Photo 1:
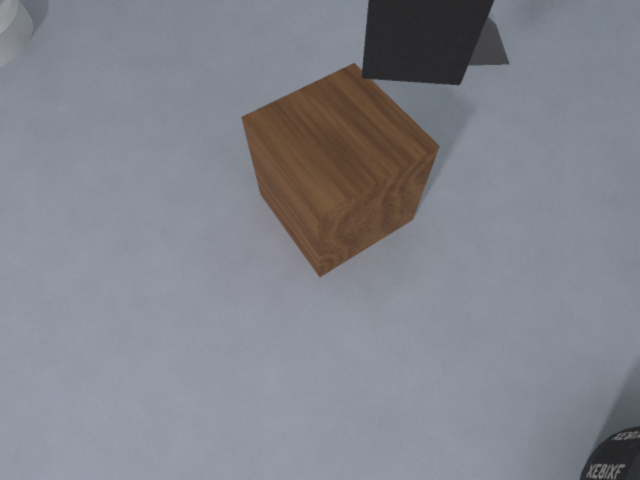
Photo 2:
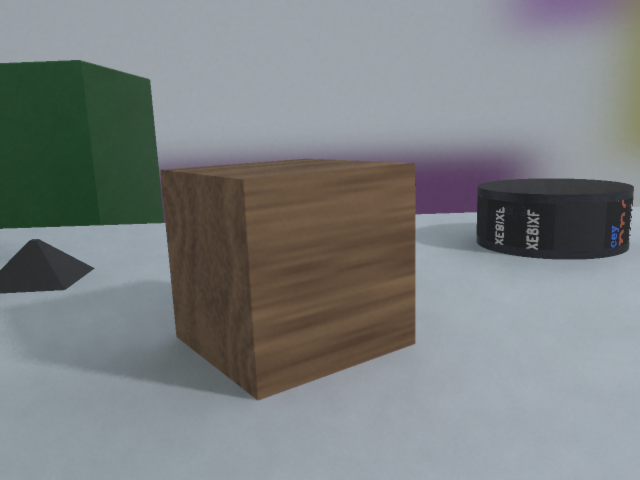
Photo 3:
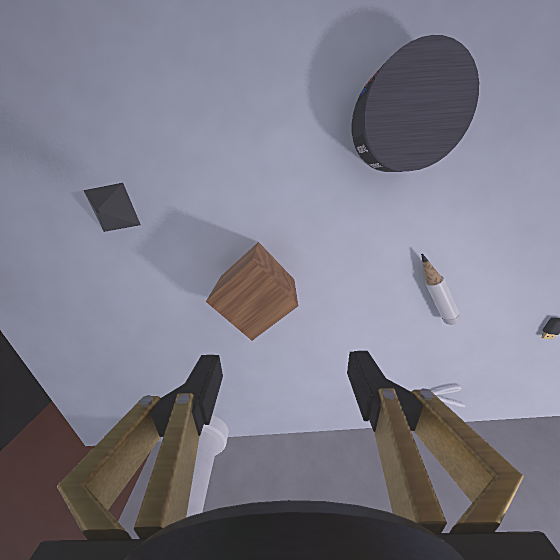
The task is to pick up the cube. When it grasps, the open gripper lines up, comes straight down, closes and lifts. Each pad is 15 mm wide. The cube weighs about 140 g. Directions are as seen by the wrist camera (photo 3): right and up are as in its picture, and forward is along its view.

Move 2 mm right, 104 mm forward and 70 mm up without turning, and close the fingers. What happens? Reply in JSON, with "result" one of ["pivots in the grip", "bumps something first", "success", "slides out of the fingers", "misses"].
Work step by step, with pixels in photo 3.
Open fingertips: (250, 255) and (319, 253)
Their height above the table: 31 mm
Way in: a finger hits the cube at (245, 274).
Answer: {"result": "bumps something first"}
